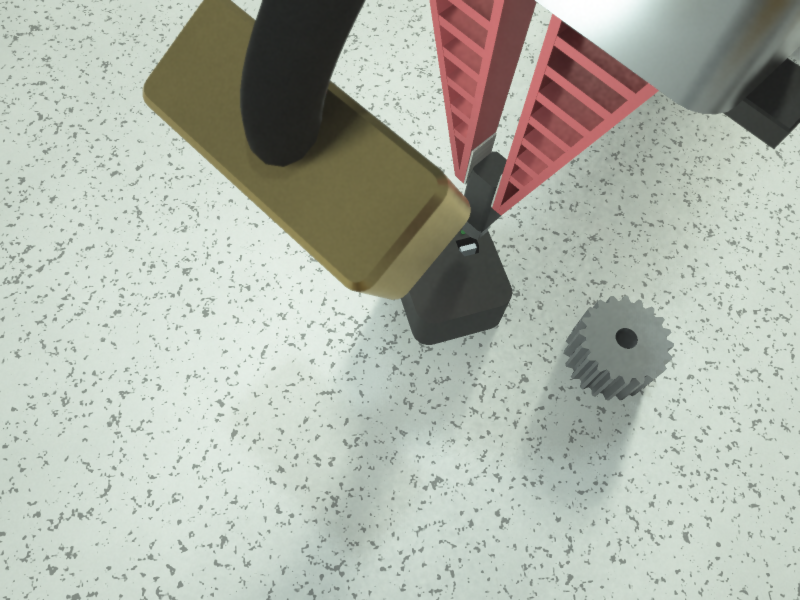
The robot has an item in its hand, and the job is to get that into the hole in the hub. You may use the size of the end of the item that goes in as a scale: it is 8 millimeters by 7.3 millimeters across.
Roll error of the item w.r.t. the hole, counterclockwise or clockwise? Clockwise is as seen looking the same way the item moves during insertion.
counterclockwise
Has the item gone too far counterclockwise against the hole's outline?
Yes
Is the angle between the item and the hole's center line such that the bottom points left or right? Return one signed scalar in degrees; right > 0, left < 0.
-1
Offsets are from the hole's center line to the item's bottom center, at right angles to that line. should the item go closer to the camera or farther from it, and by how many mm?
closer to the camera, 4 mm
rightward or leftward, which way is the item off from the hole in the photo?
rightward
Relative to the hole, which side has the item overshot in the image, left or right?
Right
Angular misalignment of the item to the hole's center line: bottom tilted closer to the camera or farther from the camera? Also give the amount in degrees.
0 degrees
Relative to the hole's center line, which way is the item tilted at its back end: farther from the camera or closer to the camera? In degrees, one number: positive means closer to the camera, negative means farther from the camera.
0
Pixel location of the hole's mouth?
(468, 246)
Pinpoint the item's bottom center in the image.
(475, 230)
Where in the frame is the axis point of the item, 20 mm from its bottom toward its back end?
(484, 201)
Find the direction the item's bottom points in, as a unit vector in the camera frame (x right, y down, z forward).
[-0.06, 0.42, 0.91]
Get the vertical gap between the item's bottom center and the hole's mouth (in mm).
7
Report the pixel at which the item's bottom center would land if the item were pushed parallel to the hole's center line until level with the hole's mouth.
(473, 238)
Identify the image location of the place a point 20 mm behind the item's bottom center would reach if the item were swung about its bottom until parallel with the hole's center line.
(483, 201)
